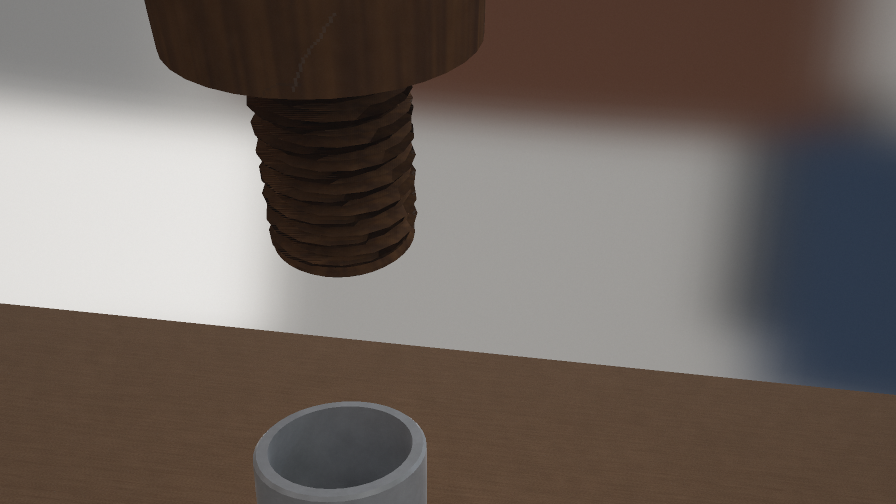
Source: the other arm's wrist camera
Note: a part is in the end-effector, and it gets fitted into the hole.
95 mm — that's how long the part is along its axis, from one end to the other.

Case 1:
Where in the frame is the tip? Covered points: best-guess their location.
(345, 235)
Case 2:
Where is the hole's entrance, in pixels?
(341, 443)
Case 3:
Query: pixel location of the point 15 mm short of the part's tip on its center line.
(332, 110)
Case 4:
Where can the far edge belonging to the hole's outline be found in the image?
(339, 406)
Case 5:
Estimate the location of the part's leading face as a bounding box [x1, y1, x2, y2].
[278, 198, 410, 277]
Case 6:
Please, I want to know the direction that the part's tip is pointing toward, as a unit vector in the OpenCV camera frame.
[-0.01, 0.79, 0.61]
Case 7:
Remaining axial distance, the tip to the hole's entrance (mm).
26.6 mm
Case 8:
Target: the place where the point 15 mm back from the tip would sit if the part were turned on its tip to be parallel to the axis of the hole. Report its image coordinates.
(338, 95)
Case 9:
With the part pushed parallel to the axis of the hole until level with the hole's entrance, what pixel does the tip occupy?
(354, 444)
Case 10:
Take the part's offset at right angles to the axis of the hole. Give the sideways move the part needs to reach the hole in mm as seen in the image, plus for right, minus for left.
-1.6 mm
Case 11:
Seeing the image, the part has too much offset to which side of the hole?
The right
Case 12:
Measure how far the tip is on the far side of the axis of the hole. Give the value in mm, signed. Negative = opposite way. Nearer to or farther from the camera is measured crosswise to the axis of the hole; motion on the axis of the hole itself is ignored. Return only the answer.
-0.5
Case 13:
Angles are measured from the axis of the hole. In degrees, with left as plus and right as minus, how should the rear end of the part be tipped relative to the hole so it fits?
-3°
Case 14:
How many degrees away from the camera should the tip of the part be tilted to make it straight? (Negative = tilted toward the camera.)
-20°
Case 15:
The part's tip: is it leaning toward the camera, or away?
away
